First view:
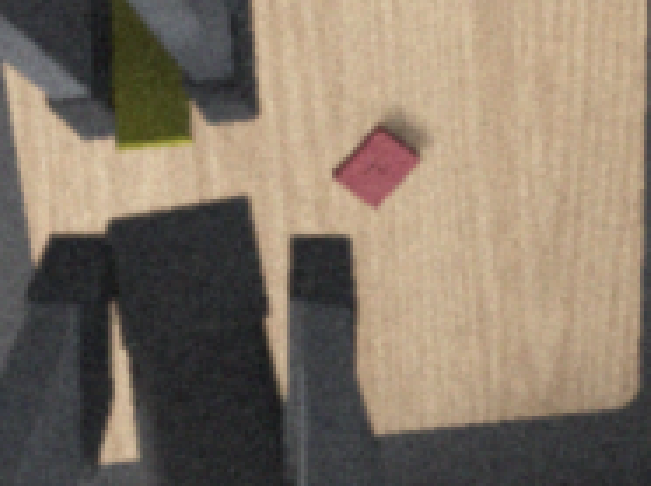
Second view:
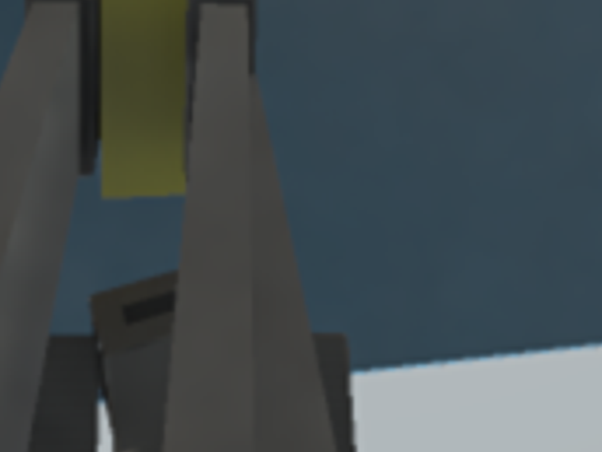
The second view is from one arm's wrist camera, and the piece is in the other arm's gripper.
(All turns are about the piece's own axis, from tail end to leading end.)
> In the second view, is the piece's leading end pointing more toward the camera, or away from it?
Toward
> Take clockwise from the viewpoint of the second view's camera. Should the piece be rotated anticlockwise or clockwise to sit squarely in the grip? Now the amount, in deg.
Clockwise, 9°
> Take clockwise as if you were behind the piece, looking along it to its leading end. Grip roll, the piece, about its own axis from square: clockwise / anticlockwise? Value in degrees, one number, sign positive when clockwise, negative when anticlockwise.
9
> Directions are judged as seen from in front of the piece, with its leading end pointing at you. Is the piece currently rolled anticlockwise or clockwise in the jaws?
Anticlockwise
